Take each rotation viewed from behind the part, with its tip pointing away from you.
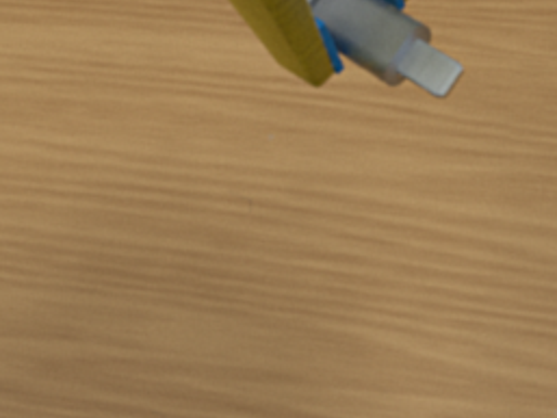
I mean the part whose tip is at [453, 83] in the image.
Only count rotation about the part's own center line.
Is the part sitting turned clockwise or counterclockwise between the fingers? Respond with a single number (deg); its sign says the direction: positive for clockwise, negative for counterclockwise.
18

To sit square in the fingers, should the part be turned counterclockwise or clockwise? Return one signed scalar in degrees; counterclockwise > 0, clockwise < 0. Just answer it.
18
